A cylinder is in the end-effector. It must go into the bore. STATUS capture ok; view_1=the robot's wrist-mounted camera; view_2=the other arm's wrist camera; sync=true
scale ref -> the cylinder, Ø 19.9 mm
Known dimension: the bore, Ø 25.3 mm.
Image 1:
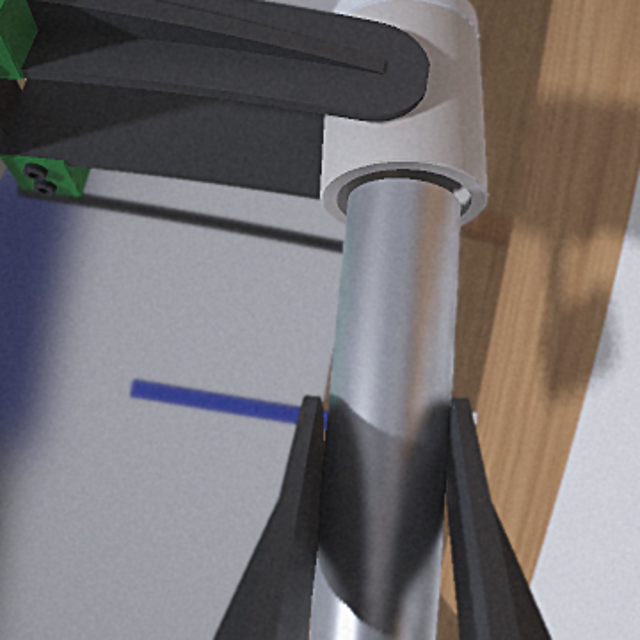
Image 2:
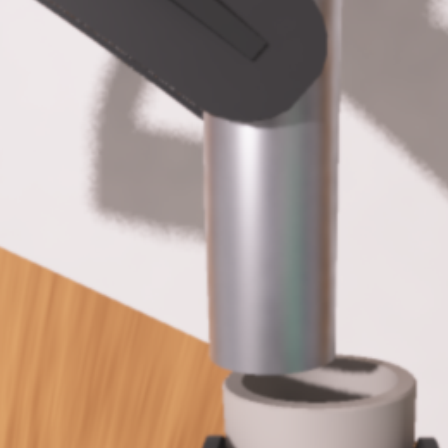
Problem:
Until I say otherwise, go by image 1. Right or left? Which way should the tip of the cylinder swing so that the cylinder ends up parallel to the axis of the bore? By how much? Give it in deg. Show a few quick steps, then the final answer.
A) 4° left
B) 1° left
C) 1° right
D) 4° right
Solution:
Tip at (404, 205)
50 mm back along its center line: (383, 493)
If it were straight, that would be at (402, 494)
The difference has a component of 19.4 px left
At about 6.32 px/mm, that's 19.4 / 6.32 = 3.1 mm
Its back end leans asin(3.1 / 50) = 4° that way, so its tip points right
=> A
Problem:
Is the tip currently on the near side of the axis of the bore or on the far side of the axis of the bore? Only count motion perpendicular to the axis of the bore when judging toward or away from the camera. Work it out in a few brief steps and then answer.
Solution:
Image 1: tip at (404, 205), bore at (403, 202)
Image 2: tip at (272, 353), bore at (319, 377)
Let g be the gap along the axis, d the offset away from image 1's camera, and s the offset to the right in image 1
s ≈ 0.1 mm
In image 1 it looks 0.5 mm out along the axis: 0.89 g + 0.46 d = 0.5
In image 2 it looks -7.4 mm across the axis (right is positive): 0.99 d - 0.16 s = -7.4
Solving: g = 4.4 mm, d = -7.5 mm
=> Near side
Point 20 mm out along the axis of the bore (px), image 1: (403, 302)
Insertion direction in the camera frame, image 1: [0.01, -0.98, 0.22]
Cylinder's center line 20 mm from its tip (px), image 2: (271, 227)
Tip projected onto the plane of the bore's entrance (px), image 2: (273, 380)
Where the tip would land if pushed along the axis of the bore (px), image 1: (404, 183)
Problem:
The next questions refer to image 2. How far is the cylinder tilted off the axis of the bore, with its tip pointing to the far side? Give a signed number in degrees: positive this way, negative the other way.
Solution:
3
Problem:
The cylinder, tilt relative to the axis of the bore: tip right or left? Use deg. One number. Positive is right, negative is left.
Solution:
-1
